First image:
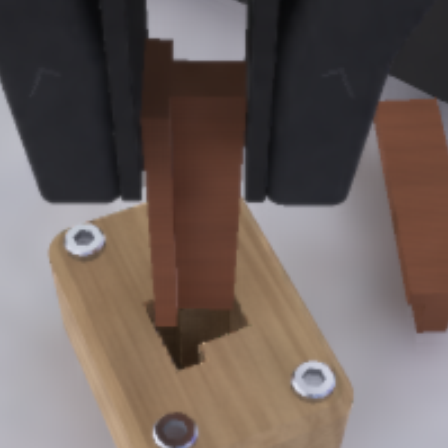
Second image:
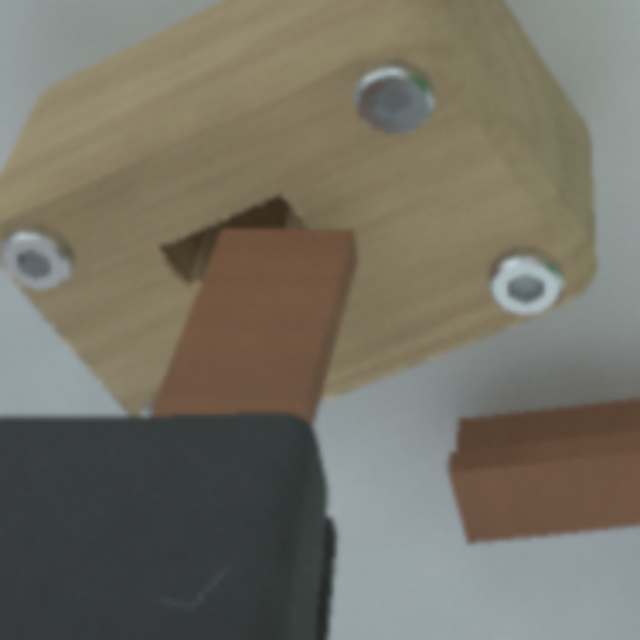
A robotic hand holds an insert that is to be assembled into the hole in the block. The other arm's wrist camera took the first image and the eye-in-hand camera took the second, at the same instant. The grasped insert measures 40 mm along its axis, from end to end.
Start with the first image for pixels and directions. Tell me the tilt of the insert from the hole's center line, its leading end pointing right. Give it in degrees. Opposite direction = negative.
0
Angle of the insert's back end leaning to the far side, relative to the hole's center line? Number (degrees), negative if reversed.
-4
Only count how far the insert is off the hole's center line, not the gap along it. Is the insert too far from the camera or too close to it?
Too far from the camera, by 3.5 mm.
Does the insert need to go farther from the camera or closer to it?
Closer to the camera, by 3.5 mm.
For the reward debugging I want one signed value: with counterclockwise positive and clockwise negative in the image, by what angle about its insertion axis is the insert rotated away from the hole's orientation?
-24°
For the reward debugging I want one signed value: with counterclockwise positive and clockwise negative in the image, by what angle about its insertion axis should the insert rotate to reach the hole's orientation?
24°
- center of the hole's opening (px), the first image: [200, 321]
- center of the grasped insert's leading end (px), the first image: [195, 293]
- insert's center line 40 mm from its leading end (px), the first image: [195, 80]
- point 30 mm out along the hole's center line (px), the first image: [200, 166]
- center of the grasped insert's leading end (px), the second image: [297, 281]
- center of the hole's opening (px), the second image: [259, 277]
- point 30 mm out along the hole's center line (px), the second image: [195, 551]
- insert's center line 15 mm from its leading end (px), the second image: [257, 410]
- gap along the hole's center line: 1.8 mm
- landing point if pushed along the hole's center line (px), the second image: [300, 267]
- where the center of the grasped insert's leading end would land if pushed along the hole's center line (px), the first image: [195, 301]
